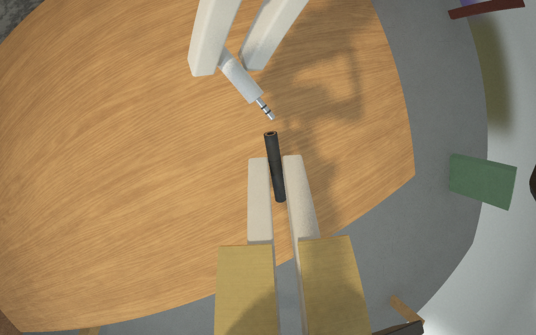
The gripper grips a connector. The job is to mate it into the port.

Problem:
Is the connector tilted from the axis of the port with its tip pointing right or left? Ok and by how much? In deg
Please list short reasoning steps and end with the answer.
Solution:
Tip at [273, 118]
30 mm back along its center line: [236, 74]
If it were straight, that would be at [264, 61]
The difference has a component of 29.5 px left
At about 2.05 px/mm, that's 29.5 / 2.05 = 14.4 mm
Its tail end leans asin(14.4 / 30) = 29° that way, so its tip points right
Answer: Right, 29 deg
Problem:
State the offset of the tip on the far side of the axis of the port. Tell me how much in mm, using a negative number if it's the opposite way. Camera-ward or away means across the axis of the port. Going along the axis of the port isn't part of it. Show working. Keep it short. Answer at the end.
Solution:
Tip at [273, 118], port at [270, 133]
Gap along the axis ≈ 7.9 mm
Pushed straight in, it lands at [275, 132]
Its miss has a component of 0.1 px farther from the camera
Scale that way ≈ 0.66 px/mm
Offset = 0.1 / 0.66 = 0.2 mm
Answer: 0.2
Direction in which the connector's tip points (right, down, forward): [0.61, 0.70, 0.37]
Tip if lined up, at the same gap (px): [268, 119]
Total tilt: 29 deg
